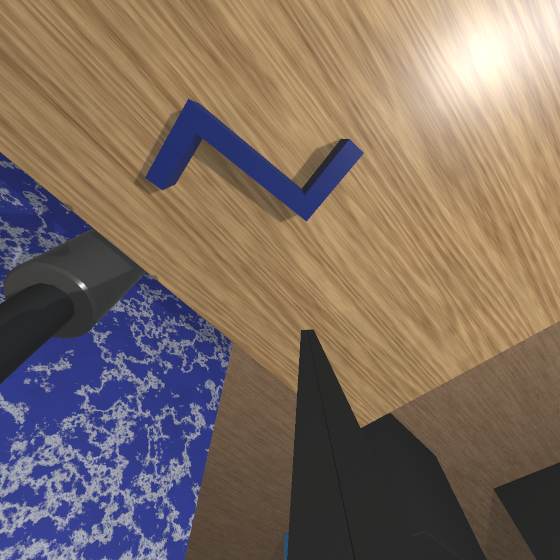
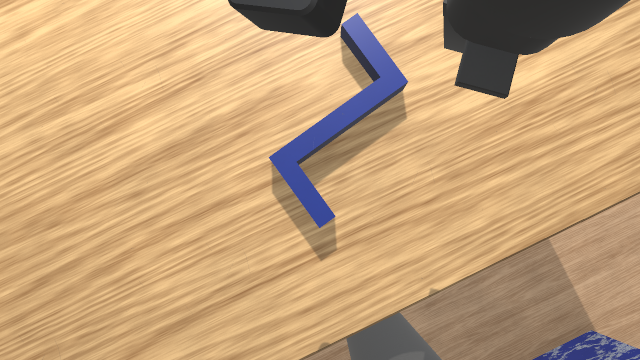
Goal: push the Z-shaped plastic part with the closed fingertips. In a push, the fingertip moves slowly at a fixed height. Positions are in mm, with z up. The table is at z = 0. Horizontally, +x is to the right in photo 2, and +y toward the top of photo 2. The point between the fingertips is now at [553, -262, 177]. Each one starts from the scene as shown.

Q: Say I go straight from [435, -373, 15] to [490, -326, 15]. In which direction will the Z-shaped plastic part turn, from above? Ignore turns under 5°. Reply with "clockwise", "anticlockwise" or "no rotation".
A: anticlockwise

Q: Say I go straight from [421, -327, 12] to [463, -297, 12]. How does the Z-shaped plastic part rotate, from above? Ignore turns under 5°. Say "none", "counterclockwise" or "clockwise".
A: none

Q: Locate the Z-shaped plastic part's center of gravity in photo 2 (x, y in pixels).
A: [338, 122]
